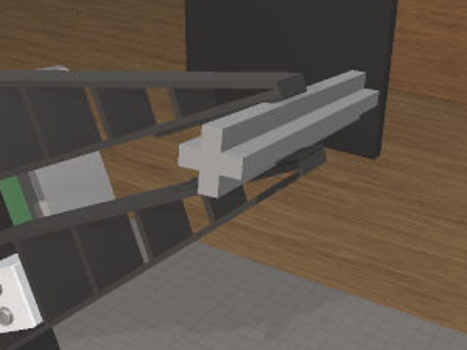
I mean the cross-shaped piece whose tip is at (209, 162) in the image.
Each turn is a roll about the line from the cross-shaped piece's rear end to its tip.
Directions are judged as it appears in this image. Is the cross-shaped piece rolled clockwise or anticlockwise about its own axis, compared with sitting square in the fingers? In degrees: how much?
clockwise, 24.4°

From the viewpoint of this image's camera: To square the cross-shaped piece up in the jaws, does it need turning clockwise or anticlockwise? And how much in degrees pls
anticlockwise, 24.4°

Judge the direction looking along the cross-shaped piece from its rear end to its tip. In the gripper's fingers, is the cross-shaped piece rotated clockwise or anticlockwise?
anticlockwise
